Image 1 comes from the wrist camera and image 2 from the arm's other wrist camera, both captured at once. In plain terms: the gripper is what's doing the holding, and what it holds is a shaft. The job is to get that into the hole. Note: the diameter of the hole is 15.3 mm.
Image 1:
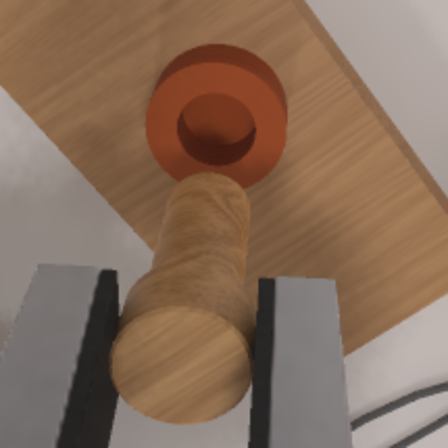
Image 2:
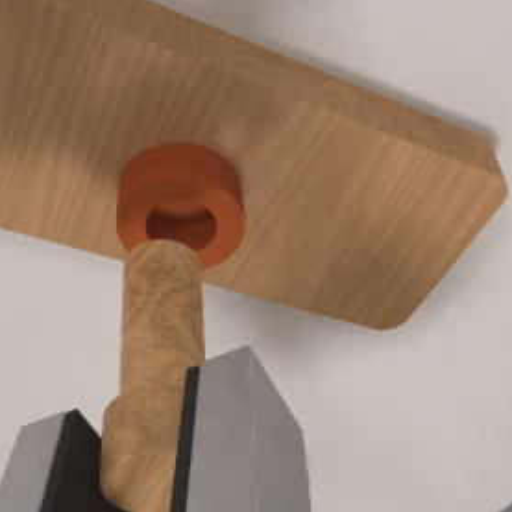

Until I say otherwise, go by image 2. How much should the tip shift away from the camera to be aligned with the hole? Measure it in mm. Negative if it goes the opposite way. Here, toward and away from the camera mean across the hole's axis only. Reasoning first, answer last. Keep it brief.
Image 2: tip at (162, 267), hole at (181, 227)
Image 1: tip at (208, 210), hole at (216, 130)
Let g be the gap along the axis, d the offset away from image 2's camera, and s the offset to the right in image 2
s ≈ -3.9 mm
In image 2 it looks 7.8 mm out along the axis: 0.67 g + 0.75 d + 0.01 s = 7.8
In image 1 it looks 14.4 mm out along the axis: 0.38 g - 0.87 d - 0.33 s = 14.4
Solving: g = 19.2 mm, d = -6.7 mm
Answer: +6.7
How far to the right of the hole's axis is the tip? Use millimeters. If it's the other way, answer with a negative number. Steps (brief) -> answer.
Tip at (162, 267), hole at (181, 227)
Gap along the axis ≈ 19.3 mm
Pushed straight in, it lands at (162, 203)
Its miss has a component of 18.8 px to the left
Scale that way ≈ 4.83 px/mm
Offset = 18.8 / 4.83 = 3.9 mm
Answer: -3.9
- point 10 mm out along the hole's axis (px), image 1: (212, 150)
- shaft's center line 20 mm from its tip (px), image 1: (199, 264)
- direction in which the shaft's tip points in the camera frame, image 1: [-0.09, -0.46, 0.89]
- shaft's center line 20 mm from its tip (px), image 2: (163, 345)
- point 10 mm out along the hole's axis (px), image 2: (182, 259)
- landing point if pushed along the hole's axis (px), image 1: (216, 166)
